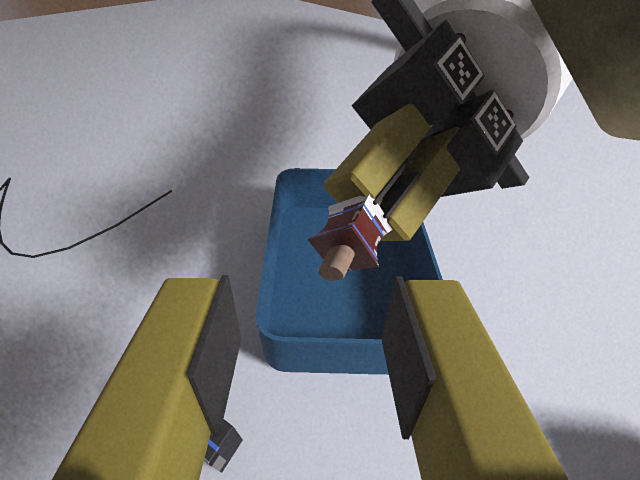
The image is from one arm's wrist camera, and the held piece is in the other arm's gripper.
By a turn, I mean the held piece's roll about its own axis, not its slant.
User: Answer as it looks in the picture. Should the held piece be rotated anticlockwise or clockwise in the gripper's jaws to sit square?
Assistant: Anticlockwise
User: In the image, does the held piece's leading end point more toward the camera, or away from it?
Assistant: Toward
